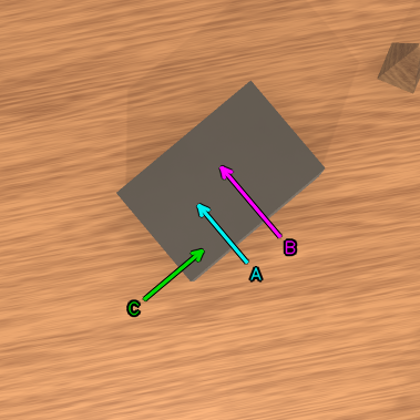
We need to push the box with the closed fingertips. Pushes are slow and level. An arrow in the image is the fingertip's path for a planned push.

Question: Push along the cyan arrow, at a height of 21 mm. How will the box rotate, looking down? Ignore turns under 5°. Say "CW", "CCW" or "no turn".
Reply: CW
